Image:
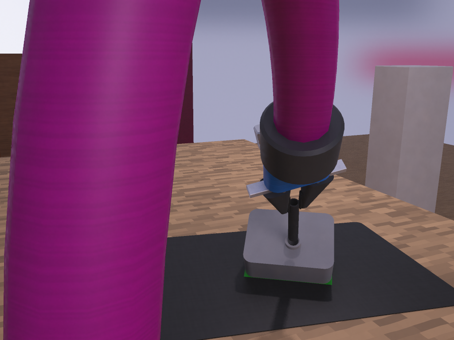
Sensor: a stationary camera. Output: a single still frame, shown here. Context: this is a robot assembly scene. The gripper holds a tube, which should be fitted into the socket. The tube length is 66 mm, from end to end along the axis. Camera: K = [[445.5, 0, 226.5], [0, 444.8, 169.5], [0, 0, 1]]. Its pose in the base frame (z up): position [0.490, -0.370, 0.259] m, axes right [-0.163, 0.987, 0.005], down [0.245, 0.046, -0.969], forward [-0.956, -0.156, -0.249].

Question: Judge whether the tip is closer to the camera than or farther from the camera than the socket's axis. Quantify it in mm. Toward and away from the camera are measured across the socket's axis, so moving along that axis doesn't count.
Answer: farther, 0.2 mm
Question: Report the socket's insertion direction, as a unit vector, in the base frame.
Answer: [-0.56, 0.01, -0.83]
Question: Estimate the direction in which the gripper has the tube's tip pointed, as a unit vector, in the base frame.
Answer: [-0.56, 0.01, -0.83]
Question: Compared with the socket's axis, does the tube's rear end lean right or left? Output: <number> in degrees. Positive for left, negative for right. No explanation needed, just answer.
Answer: 0
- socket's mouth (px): (293, 240)
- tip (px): (293, 237)
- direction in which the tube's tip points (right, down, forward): [0.10, 0.66, 0.74]
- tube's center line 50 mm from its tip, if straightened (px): (293, 211)
